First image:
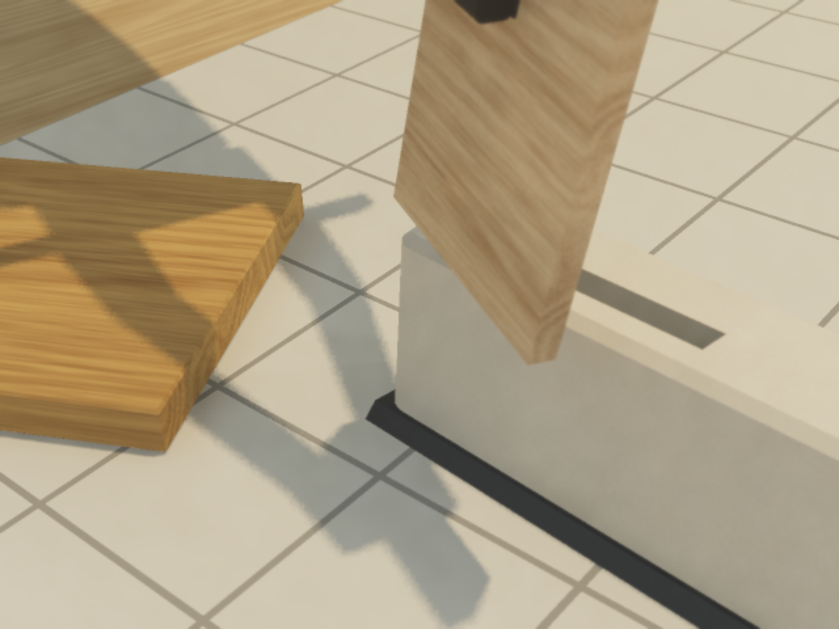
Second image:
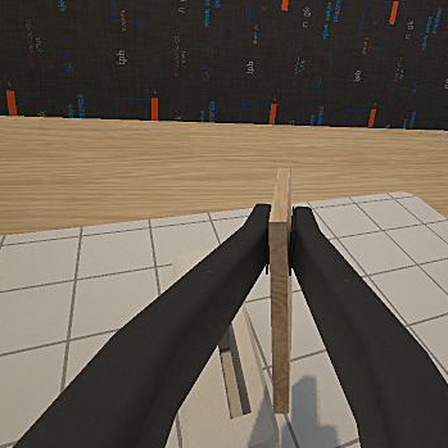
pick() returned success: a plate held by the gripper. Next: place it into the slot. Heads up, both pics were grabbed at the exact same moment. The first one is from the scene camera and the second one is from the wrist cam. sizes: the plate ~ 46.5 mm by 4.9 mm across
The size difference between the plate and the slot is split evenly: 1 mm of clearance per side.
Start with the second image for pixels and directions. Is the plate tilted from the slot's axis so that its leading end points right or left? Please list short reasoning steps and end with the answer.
Leading end at [284, 355]
50 mm back along its center line: [282, 233]
If it were straight, that would be at [288, 245]
The difference has a component of 4.6 px left
At about 3.02 px/mm, that's 4.6 / 3.02 = 1.5 mm
Its tail end leans asin(1.5 / 50) = 2° that way, so its leading end points right
Answer: Right
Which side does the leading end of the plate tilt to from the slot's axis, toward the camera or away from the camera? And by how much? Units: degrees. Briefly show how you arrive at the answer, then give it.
If it were straight, the plate would be seen about 38° from end-on
It's seen about 47° from end-on
Its tail end leans 47 - 38 = 9° away from the camera, so its leading end points toward the camera
Answer: 9 deg toward
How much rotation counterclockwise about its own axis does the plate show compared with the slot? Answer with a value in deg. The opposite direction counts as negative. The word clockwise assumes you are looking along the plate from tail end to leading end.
-19
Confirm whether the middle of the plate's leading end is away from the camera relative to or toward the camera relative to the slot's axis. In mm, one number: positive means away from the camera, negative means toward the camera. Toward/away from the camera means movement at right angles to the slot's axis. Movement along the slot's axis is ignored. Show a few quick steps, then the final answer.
The second image: leading end at [284, 355], slot at [229, 353]
The first image: leading end at [468, 273], slot at [589, 284]
Let g be the gap along the axis, d the offset away from the second image's camera, and s the offset to the right in the second image
s ≈ 20.7 mm
In the second image it looks -3.5 mm out along the axis: 0.63 g + 0.77 d - 0.07 s = -3.5
In the first image it looks -0.7 mm out along the axis: 0.88 g - 0.35 d - 0.33 s = -0.7
Solving: g = 4.5 mm, d = -6.3 mm
Answer: -6.3
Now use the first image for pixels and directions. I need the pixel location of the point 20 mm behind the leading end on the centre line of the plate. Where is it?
[491, 165]
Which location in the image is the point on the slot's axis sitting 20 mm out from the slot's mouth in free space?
[604, 174]
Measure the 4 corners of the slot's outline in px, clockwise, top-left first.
[467, 240], [493, 228], [726, 333], [702, 350]
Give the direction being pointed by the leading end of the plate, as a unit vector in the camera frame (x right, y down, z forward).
[-0.15, 0.79, 0.60]
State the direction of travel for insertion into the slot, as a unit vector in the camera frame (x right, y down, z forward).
[-0.04, 0.86, 0.51]
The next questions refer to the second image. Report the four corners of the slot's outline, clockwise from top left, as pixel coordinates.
[211, 307], [228, 304], [251, 412], [230, 419]
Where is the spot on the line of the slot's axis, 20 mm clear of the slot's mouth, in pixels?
[227, 314]
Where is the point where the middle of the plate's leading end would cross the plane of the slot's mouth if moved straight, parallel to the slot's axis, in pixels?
[283, 364]
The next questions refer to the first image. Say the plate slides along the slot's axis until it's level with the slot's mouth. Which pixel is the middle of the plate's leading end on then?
[466, 297]
